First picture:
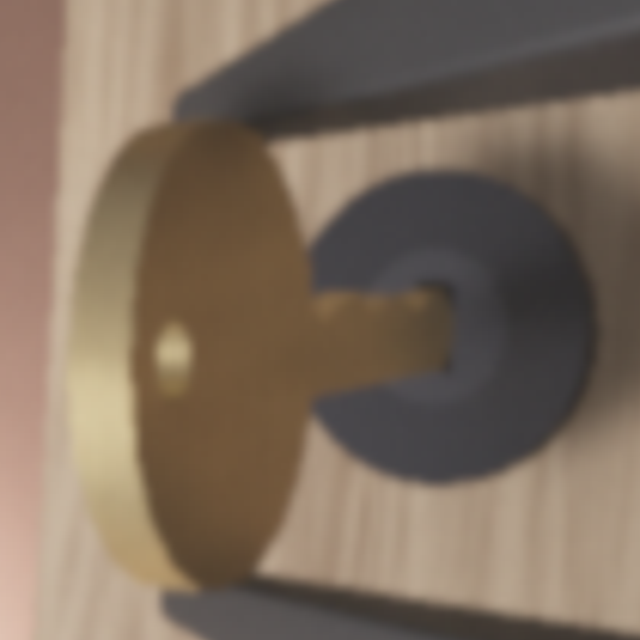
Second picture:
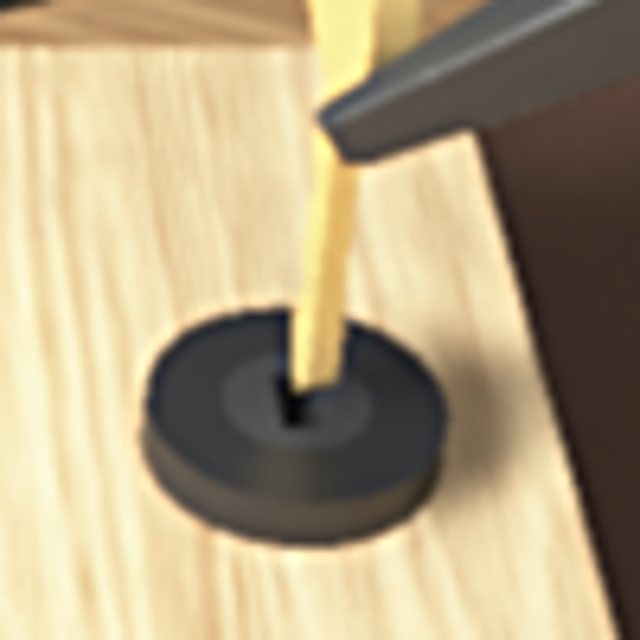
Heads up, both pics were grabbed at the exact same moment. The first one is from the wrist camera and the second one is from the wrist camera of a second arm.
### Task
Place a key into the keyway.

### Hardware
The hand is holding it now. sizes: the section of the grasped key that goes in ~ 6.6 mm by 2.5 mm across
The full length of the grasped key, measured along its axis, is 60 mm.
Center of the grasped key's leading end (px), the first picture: (439, 325)
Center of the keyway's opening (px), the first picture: (434, 326)
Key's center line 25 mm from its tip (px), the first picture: (336, 338)
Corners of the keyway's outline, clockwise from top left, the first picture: (417, 280), (455, 282), (450, 373), (412, 370)
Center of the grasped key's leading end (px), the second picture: (311, 380)
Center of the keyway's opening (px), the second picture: (296, 401)
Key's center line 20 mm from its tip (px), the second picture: (331, 203)
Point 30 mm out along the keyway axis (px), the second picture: (330, 117)
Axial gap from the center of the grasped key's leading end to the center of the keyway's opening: 2 mm
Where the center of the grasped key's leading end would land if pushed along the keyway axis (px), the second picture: (308, 401)
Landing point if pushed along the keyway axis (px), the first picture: (446, 326)
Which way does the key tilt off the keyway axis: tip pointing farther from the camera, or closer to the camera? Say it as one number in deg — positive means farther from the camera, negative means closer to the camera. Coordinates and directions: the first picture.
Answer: -1
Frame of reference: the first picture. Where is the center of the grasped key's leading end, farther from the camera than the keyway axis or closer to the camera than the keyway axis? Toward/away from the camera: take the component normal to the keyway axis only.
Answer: Closer
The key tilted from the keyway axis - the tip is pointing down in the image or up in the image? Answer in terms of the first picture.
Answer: Up
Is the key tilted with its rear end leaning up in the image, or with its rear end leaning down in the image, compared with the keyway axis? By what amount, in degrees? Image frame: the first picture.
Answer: 4° down
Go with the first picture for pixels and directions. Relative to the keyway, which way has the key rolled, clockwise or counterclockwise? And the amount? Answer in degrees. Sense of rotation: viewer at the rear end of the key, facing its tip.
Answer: 2° counterclockwise
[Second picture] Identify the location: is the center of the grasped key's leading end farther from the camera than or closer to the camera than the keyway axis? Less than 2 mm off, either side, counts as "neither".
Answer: neither
